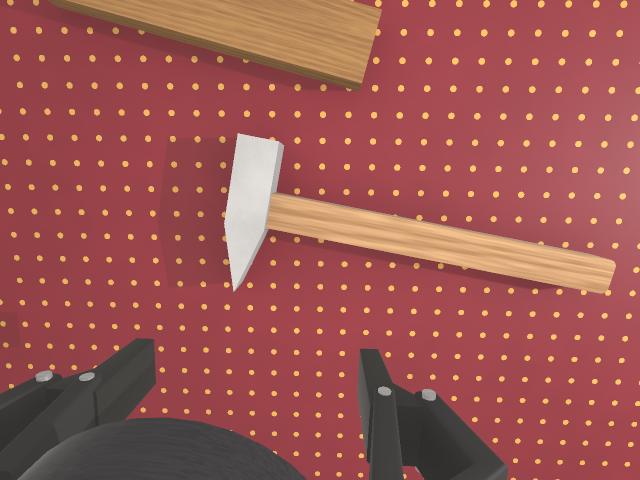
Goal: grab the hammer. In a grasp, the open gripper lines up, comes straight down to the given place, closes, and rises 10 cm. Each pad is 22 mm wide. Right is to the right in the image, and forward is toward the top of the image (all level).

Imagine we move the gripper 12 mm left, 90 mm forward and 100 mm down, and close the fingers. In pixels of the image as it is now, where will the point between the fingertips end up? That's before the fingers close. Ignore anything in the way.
(264, 169)

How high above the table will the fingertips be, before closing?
11 mm

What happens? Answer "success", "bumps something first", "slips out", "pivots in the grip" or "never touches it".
success

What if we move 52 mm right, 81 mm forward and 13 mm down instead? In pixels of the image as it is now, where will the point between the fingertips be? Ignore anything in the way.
(373, 185)

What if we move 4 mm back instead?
(256, 374)
